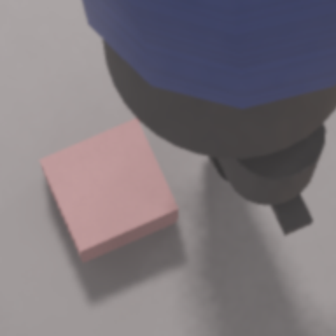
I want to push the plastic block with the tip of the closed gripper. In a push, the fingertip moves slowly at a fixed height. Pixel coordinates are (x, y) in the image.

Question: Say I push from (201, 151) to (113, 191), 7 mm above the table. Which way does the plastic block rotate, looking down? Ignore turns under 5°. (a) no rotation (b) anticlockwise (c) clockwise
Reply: a
